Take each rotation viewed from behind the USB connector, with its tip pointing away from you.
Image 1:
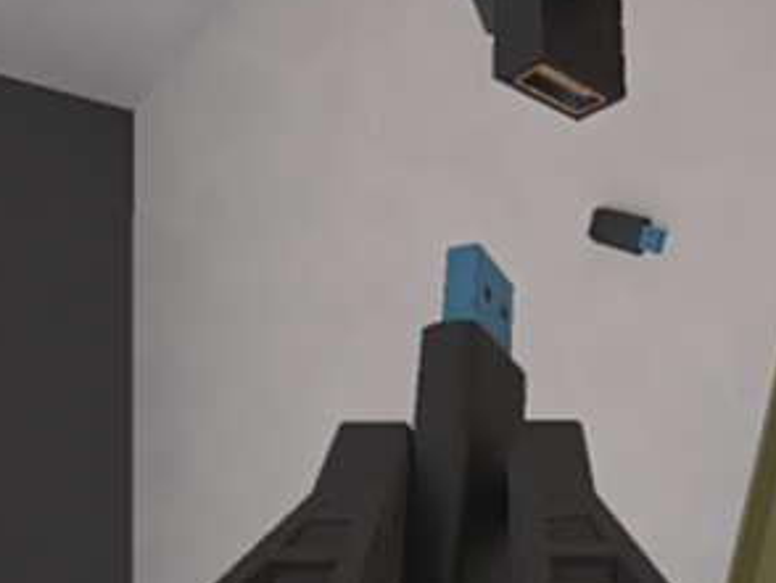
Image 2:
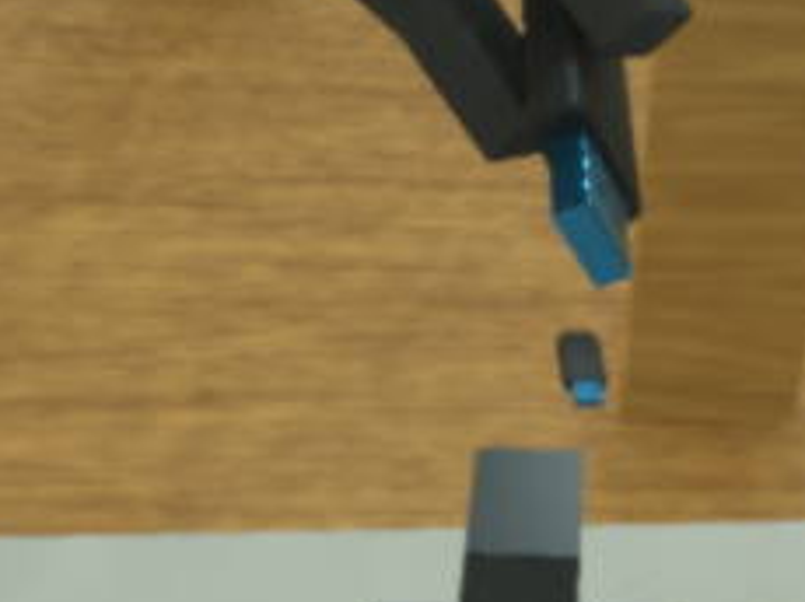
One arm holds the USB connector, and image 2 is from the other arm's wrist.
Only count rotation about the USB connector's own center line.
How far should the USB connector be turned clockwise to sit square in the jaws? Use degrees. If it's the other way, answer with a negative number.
+22
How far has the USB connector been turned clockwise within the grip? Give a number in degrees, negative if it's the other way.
-22
